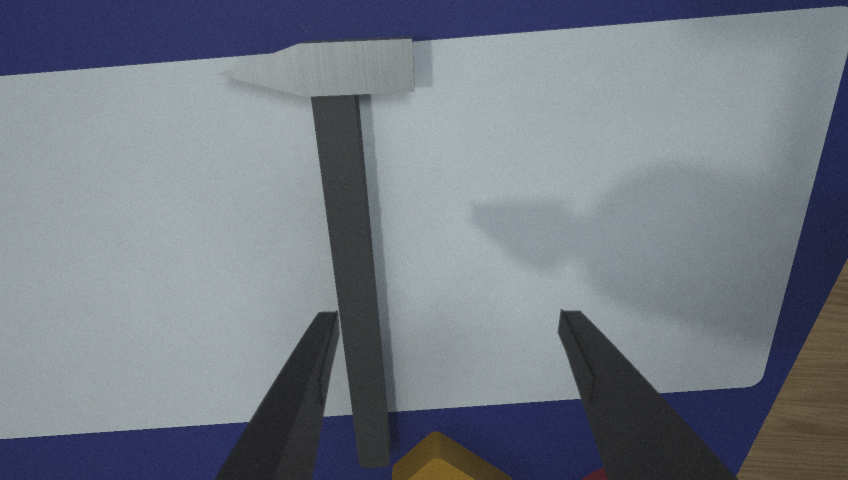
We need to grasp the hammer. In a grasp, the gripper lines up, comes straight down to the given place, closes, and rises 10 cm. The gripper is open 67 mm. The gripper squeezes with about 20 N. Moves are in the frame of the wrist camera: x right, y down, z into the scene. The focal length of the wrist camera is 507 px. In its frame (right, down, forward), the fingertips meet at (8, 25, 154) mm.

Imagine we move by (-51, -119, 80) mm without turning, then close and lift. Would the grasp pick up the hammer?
No

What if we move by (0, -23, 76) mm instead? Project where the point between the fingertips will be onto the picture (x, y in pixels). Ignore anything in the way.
(440, 244)

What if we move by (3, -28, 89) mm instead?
(447, 232)
